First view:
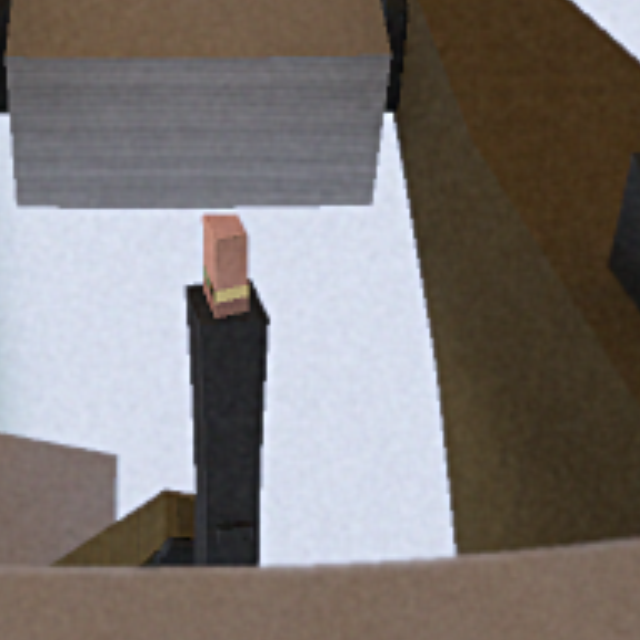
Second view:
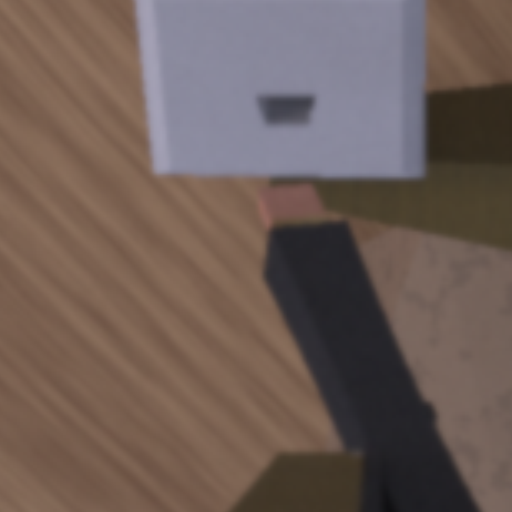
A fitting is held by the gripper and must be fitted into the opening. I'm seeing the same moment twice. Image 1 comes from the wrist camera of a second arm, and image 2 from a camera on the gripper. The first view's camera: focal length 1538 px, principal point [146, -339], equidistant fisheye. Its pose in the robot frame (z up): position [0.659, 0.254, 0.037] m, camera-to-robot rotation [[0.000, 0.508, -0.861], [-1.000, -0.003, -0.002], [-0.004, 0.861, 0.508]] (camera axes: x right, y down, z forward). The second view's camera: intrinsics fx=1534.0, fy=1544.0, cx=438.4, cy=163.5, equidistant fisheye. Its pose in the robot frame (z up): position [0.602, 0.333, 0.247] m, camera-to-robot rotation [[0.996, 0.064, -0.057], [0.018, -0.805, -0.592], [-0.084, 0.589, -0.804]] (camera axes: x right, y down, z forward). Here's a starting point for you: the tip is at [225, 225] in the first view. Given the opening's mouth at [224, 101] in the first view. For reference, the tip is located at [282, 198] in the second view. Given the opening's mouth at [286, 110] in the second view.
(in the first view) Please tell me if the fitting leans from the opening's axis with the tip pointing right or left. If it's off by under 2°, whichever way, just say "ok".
left

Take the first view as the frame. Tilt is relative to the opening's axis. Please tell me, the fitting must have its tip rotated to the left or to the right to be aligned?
To the right.

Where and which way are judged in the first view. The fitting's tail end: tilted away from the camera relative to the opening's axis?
no

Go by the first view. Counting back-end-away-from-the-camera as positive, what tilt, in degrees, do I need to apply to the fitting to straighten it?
20 degrees

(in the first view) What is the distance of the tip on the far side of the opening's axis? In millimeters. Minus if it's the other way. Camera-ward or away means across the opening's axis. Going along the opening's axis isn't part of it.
-0.6

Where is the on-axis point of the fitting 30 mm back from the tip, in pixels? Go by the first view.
[226, 512]

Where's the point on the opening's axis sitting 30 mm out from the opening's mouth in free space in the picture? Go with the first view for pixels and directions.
[213, 345]

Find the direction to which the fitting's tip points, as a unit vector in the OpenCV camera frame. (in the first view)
[-0.02, -0.99, -0.10]

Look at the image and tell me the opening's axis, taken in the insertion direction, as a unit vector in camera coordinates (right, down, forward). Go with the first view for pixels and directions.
[0.00, -0.90, -0.43]

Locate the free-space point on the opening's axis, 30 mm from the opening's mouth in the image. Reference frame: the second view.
[259, 317]

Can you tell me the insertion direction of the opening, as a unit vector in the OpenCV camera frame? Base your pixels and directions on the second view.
[0.00, -0.60, 0.80]

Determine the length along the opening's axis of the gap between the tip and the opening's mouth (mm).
13.3 mm

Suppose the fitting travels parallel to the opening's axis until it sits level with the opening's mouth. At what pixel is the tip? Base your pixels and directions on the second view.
[293, 115]

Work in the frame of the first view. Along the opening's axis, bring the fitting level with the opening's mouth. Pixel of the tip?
[231, 106]
